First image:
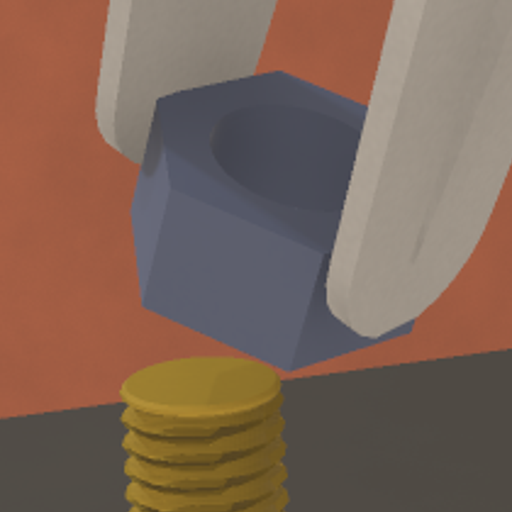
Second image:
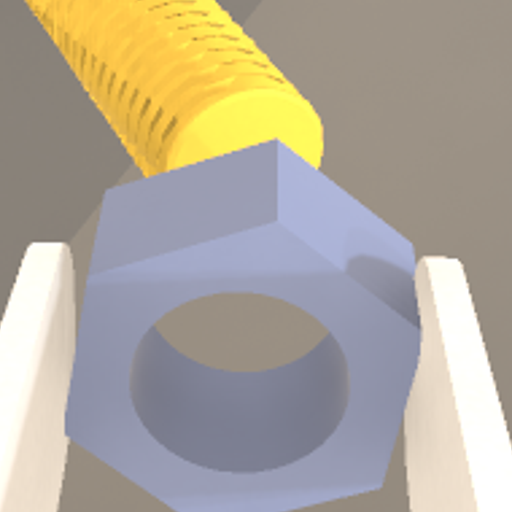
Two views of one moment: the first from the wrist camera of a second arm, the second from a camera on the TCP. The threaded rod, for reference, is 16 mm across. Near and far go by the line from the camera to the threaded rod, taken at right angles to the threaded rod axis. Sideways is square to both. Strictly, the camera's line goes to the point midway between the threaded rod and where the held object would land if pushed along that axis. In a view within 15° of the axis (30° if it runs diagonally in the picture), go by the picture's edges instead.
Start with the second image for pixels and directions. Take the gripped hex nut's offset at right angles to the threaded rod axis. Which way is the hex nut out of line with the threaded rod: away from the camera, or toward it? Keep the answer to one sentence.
It is out of line away from the camera.

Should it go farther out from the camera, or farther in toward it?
Farther in toward the camera, 1.8 mm.

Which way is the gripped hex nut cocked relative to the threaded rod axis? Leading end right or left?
right

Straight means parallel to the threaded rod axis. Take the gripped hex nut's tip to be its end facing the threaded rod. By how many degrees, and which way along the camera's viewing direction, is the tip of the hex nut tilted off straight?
18° away from the camera

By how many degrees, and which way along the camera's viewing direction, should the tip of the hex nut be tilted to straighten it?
18° toward the camera
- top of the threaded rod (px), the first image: (200, 380)
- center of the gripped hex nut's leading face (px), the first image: (267, 273)
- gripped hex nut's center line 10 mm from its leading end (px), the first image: (291, 188)
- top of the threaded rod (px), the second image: (247, 167)
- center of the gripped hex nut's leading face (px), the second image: (242, 289)
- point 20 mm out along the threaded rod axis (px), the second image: (350, 296)
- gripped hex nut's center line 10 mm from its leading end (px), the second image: (240, 358)
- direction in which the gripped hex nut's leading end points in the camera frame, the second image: [0.07, -0.46, 0.88]
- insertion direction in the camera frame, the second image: [-0.36, -0.51, 0.78]
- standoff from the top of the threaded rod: 10.2 mm
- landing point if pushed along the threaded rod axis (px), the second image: (196, 224)
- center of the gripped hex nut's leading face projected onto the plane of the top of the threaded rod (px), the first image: (272, 375)
